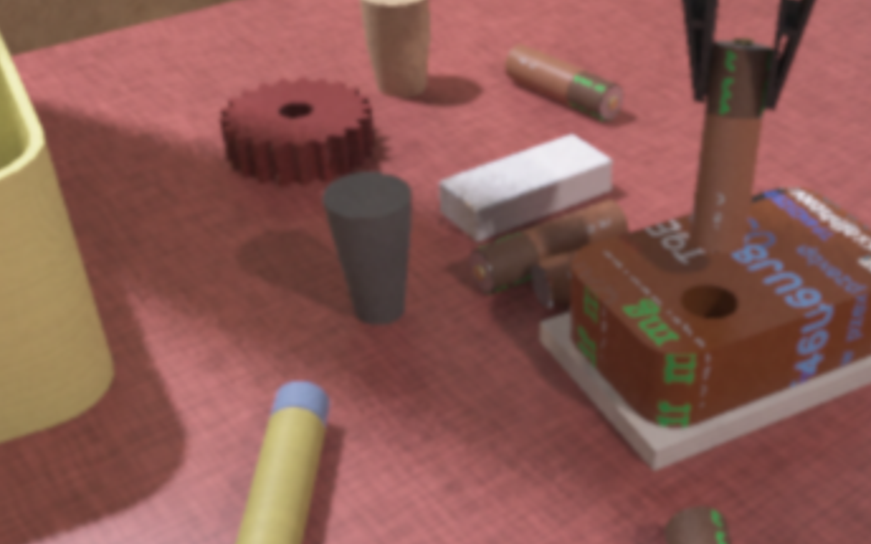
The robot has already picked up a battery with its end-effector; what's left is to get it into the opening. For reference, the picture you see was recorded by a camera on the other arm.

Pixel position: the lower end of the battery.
[716, 245]

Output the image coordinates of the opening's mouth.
[709, 301]

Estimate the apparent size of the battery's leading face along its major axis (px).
56

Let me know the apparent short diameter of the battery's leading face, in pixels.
16

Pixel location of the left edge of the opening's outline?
[680, 298]

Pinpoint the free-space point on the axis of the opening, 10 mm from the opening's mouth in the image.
[713, 268]

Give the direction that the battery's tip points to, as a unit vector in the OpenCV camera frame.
[-0.08, 0.92, 0.38]

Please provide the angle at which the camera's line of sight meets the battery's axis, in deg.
74

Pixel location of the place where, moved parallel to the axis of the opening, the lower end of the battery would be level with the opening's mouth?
[712, 277]

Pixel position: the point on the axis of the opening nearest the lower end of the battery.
[713, 269]

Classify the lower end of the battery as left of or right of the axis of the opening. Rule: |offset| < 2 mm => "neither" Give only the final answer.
neither

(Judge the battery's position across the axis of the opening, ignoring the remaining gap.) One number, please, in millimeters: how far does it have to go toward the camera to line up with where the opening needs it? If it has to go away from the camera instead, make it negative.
+10.6 mm

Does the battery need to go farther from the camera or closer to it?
Closer to the camera, by 10.6 mm.

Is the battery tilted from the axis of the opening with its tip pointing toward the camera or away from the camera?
toward

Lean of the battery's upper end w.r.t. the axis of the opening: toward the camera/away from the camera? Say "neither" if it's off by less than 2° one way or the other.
away
